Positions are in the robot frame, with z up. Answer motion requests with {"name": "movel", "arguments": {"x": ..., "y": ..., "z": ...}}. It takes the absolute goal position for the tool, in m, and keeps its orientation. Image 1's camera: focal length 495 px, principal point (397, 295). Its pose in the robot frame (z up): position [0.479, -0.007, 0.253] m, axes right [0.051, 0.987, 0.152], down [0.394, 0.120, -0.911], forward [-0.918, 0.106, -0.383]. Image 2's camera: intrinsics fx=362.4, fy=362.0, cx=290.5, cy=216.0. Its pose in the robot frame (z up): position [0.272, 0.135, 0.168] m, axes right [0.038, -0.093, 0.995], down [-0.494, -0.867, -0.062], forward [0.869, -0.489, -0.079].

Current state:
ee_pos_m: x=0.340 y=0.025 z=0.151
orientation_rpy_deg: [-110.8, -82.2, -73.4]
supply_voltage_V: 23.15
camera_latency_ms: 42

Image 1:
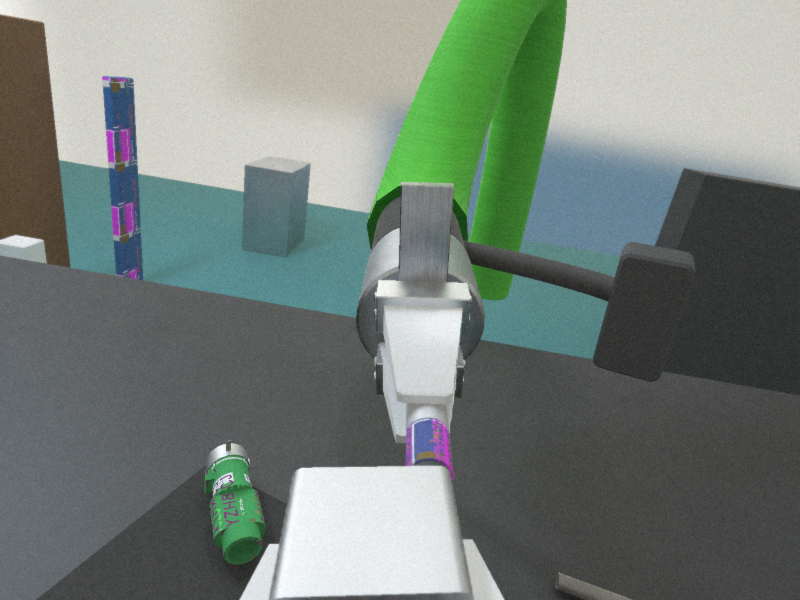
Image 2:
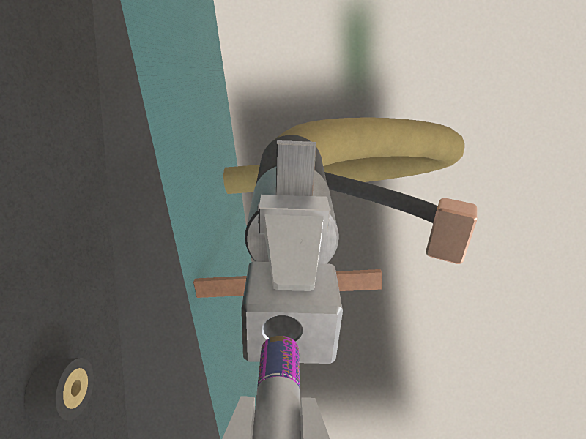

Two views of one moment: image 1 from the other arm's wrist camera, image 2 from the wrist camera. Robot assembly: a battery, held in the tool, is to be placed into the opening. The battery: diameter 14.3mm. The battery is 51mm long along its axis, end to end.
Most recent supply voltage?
23.15 V

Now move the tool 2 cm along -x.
{"name": "movel", "arguments": {"x": 0.320, "y": 0.025, "z": 0.151}}

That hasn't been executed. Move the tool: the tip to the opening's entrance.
{"name": "movel", "arguments": {"x": 0.360, "y": 0.013, "z": 0.149}}
